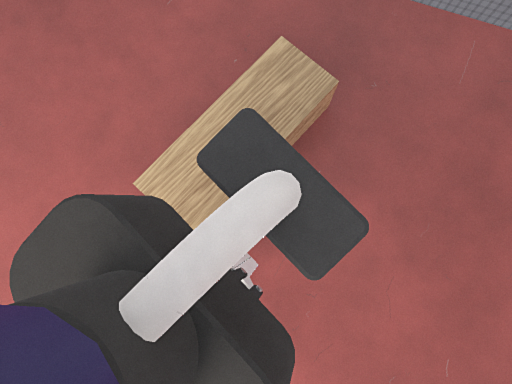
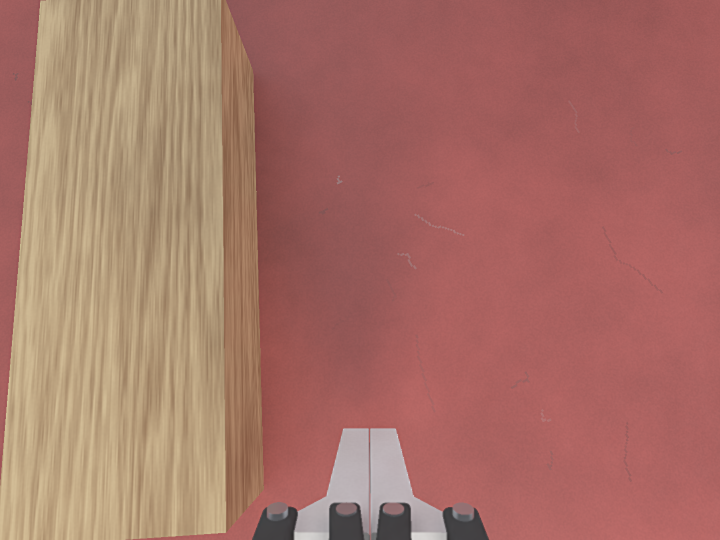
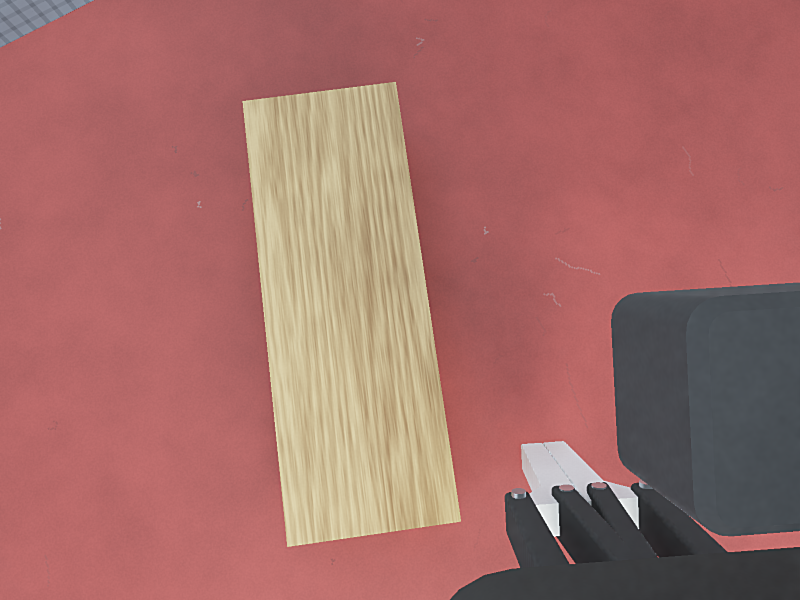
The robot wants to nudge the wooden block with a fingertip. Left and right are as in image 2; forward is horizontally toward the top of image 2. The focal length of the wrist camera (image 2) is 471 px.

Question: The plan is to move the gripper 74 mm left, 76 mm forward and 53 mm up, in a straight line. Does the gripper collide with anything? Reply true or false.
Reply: true
